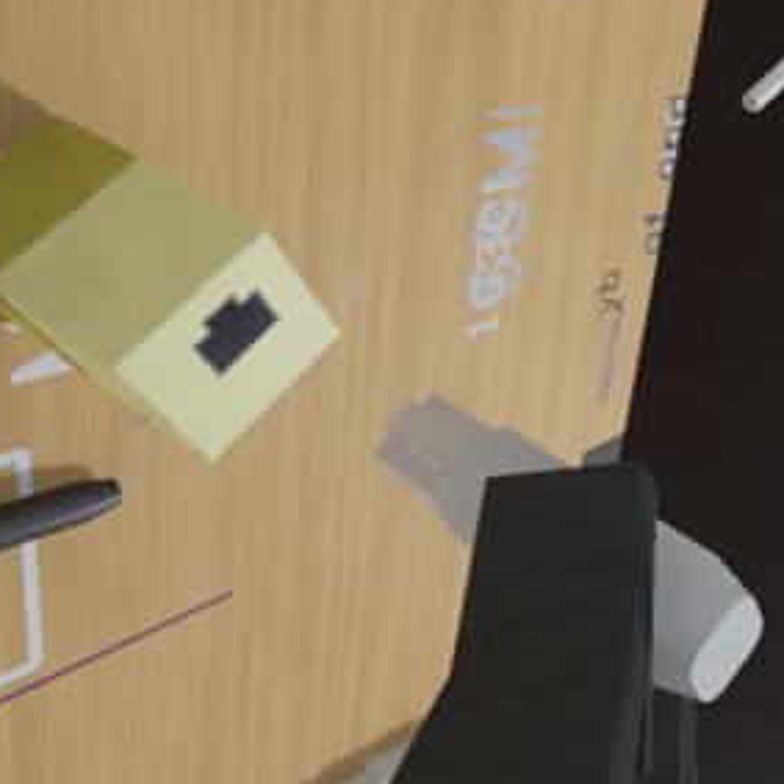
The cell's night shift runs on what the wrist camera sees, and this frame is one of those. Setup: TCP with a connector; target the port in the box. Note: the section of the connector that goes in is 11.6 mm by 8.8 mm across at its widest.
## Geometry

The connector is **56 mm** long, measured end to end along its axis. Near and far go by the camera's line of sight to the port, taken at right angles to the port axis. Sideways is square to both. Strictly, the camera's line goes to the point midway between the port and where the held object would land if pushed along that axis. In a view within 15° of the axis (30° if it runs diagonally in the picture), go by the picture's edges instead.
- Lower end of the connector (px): (412, 434)
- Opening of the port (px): (238, 332)
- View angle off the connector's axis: 47°
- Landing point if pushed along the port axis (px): (237, 328)
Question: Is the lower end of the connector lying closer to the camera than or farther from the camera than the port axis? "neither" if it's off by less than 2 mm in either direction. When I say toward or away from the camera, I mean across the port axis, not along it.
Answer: neither
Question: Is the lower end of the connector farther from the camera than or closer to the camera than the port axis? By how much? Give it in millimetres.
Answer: Closer, 0.6 mm
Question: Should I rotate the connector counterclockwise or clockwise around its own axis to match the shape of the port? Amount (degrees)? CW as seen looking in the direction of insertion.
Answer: Counterclockwise, 1°
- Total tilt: 5°
